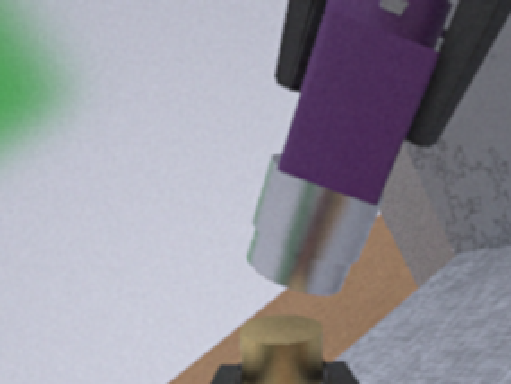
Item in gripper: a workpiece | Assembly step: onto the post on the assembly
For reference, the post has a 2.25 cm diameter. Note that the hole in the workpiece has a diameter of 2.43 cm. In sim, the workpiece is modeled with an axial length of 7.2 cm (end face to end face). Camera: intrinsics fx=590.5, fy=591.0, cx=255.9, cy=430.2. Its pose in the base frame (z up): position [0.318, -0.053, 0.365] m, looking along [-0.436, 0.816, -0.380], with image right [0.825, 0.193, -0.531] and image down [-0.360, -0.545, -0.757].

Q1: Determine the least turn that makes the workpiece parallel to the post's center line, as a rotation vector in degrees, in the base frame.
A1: [-1, -20, 2]
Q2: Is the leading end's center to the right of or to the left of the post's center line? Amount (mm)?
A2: 3.9 mm right
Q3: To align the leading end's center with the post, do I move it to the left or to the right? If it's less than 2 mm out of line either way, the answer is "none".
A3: Left
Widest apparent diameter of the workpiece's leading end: 100 px
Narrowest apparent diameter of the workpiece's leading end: 33 px
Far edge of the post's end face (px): x=281, y=314
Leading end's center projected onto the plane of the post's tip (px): x=294, y=299
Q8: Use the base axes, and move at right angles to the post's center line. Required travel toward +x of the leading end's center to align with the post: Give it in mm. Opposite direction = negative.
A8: +0.8
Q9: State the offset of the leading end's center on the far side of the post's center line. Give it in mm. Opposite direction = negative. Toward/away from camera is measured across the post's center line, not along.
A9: +25.4
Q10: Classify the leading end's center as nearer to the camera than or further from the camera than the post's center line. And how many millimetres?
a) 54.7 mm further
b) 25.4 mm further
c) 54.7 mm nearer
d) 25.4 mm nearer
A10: b
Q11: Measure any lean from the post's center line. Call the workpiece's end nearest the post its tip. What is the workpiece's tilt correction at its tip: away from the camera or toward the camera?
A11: The tip needs 5° toward the camera.
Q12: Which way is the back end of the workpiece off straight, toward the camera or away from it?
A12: Toward the camera, by 5°.
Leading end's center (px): x=294, y=272
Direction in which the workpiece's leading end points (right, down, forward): [-0.29, 0.78, 0.56]
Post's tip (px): x=281, y=328
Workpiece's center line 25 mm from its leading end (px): x=323, y=188
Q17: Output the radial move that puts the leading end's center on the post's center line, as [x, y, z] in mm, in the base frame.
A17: [0.8, -25.7, 1.3]
